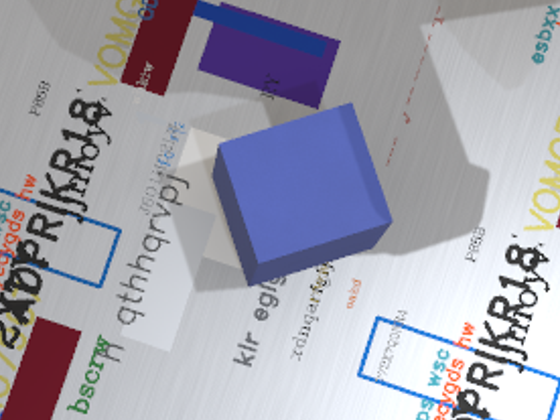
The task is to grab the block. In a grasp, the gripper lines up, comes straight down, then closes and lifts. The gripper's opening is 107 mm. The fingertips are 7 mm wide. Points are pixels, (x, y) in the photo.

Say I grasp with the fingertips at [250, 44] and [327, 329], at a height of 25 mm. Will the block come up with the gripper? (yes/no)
yes
